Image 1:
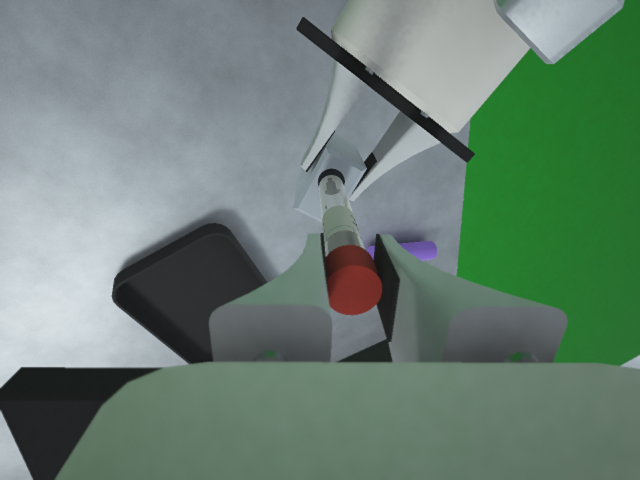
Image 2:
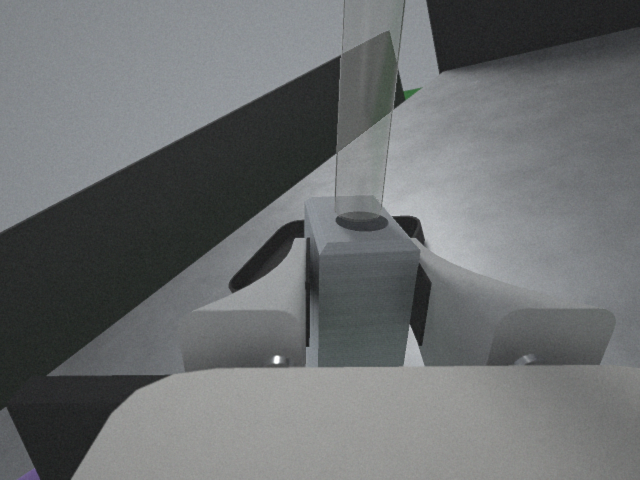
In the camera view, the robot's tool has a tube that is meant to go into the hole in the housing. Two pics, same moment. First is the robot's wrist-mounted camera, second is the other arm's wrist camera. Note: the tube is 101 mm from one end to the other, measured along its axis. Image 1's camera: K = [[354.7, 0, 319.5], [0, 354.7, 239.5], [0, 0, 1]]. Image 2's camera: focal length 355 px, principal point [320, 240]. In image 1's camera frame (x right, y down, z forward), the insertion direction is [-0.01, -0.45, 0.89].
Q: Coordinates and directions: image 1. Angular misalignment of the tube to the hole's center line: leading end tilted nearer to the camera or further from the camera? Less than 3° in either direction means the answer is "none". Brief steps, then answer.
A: Leading end at [331, 186]
50 mm back along its center line: [338, 220]
If it were straight, that would be at [336, 225]
The difference has a component of 4.5 px nearer to the camera
At about 2.3 px/mm, that's 4.5 / 2.3 = 2.0 mm
Its tail end leans asin(2.0 / 50) = 2° that way, so its leading end points further from the camera
So: none
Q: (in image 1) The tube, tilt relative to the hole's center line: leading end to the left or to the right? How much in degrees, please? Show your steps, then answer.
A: Leading end at [331, 186]
50 mm back along its center line: [338, 220]
If it were straight, that would be at [336, 225]
The difference has a component of 2.6 px to the right
At about 2.52 px/mm, that's 2.6 / 2.52 = 1.0 mm
Its tail end leans asin(1.0 / 50) = 1° that way, so its leading end points to the left
So: Left, 1°
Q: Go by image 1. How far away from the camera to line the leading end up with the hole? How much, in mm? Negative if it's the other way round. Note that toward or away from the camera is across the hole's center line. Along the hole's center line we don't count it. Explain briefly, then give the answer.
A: Image 1: leading end at [331, 186], hole at [331, 181]
Image 2: leading end at [357, 213], hole at [361, 220]
Let g be the gap along the axis, d the offset away from image 1's camera, and s the offset to the right in image 1
s ≈ -0.4 mm
In image 1 it looks 2.4 mm out along the axis: 0.3 g + 0.95 d = 2.4
In image 2 it looks 2.0 mm out along the axis: 0.93 g + 0.23 d - 0.29 s = 2.0
Solving: g = 1.5 mm, d = 2.0 mm
So: -2.0
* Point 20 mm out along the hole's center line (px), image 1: [333, 194]
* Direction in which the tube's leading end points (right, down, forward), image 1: [-0.03, -0.41, 0.91]
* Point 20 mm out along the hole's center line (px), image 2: [366, 145]
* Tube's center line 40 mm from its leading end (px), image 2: [370, 45]
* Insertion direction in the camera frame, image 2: [-0.01, 0.91, 0.42]
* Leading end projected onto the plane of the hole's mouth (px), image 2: [357, 218]
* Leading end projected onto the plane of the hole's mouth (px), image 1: [331, 185]
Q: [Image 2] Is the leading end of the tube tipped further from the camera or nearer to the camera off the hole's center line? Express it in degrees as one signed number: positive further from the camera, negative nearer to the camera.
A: 2
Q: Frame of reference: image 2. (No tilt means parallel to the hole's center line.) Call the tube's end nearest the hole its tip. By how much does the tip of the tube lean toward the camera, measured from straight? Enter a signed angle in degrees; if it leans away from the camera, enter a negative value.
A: -2°
